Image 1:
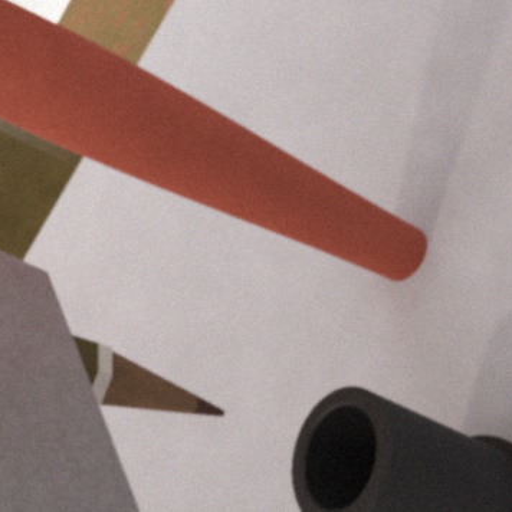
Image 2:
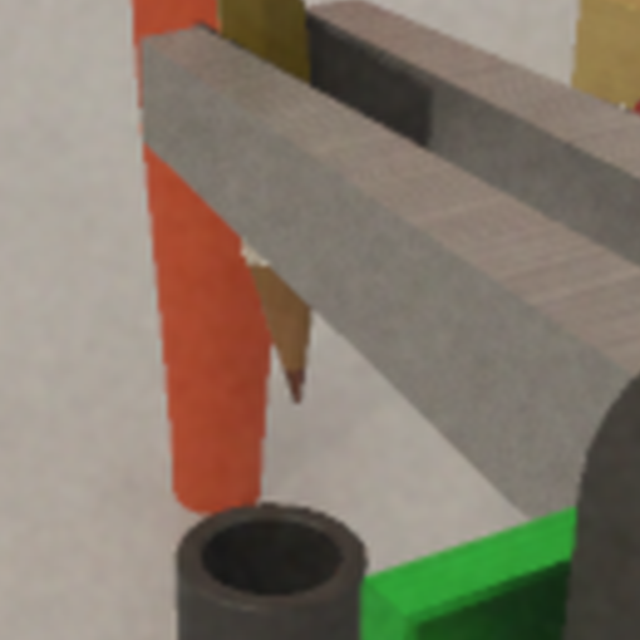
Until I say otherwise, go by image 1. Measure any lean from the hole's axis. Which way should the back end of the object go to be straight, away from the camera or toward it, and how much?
Toward the camera, 3 degrees.
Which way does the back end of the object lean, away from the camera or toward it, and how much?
Away from the camera, 3 degrees.
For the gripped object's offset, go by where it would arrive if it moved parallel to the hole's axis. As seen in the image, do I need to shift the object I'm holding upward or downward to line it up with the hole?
upward
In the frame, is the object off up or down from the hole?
down
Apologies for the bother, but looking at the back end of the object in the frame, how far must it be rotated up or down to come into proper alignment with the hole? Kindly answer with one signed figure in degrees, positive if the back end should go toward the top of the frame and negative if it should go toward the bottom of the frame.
+6°
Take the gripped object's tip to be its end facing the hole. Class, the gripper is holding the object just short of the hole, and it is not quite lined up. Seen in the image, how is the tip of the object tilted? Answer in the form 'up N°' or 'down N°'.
up 6°
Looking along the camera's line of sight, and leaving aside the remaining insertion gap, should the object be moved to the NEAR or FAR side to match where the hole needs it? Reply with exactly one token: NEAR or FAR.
FAR
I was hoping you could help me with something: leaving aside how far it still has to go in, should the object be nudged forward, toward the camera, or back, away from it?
back
